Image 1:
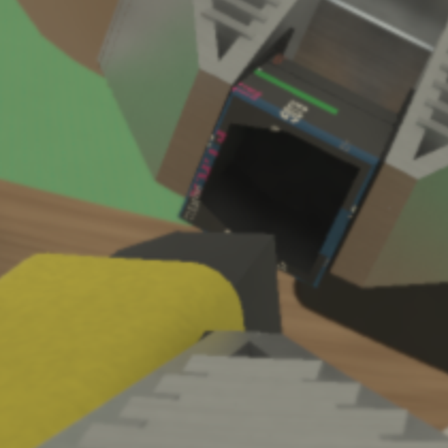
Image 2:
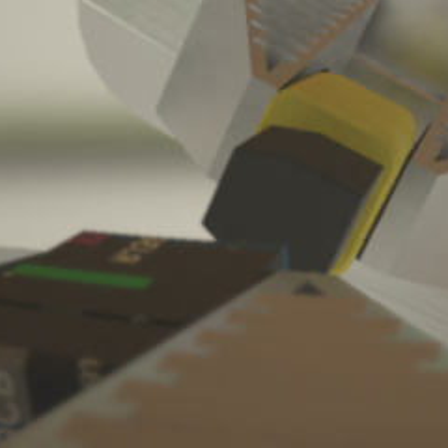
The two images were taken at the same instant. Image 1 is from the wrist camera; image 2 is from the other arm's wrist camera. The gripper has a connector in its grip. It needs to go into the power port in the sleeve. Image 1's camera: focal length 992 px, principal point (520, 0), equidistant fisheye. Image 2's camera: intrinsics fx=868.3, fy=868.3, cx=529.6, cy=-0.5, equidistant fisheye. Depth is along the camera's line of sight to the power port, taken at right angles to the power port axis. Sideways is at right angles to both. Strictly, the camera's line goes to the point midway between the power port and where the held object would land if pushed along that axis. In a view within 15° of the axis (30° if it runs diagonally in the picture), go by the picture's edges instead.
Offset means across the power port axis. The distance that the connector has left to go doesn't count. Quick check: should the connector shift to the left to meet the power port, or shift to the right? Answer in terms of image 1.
It should shift to the right.
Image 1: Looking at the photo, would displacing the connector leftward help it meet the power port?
No
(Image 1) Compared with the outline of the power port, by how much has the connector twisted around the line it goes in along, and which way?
Anticlockwise, 28°.
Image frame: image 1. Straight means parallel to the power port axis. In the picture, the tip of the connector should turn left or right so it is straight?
left
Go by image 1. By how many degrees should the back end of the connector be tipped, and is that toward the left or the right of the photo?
2°, toward the right.
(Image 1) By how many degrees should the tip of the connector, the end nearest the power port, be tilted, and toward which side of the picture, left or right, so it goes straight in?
2° to the left
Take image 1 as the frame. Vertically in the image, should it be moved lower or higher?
Higher
